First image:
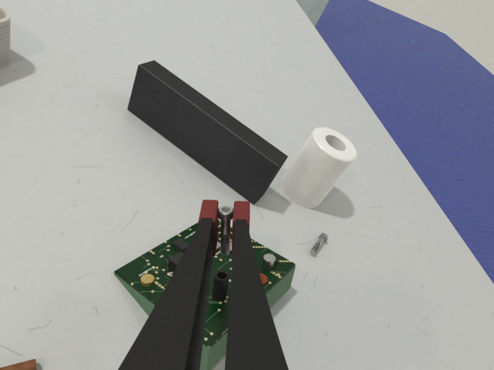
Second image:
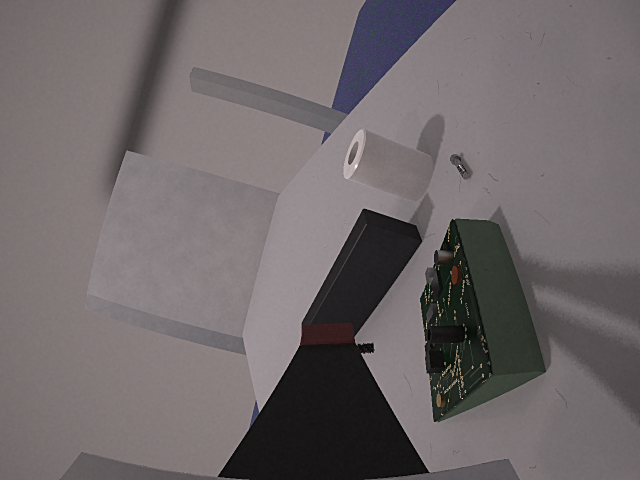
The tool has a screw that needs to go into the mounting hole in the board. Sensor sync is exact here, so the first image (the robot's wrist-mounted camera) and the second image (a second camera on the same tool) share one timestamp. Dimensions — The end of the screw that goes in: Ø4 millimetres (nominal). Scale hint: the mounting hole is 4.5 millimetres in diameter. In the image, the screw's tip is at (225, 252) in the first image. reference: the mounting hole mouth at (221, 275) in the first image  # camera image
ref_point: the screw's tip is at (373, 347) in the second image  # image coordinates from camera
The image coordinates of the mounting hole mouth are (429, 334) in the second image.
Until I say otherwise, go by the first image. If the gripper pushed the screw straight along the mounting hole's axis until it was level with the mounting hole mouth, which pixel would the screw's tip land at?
(220, 291)
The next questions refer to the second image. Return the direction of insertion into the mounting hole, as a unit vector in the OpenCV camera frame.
[1.00, 0.04, -0.02]
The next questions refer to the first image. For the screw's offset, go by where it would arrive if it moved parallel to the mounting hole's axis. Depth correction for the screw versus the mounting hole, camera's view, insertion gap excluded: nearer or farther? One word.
farther
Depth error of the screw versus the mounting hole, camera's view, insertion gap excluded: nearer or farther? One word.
nearer
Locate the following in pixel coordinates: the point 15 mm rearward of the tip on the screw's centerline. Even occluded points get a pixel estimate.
(225, 223)
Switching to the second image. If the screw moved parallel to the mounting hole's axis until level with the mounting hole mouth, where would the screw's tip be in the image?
(436, 347)
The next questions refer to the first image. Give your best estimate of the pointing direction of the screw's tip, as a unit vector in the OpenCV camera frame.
[-0.04, 0.87, 0.49]
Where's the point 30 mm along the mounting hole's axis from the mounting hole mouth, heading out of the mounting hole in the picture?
(228, 223)
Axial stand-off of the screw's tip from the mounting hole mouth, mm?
22.9 mm
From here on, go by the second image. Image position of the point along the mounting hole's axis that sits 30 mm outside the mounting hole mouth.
(351, 334)
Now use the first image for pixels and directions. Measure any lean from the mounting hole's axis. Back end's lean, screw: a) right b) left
b
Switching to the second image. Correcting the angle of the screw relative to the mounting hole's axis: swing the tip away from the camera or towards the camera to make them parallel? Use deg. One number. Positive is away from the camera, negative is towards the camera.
2
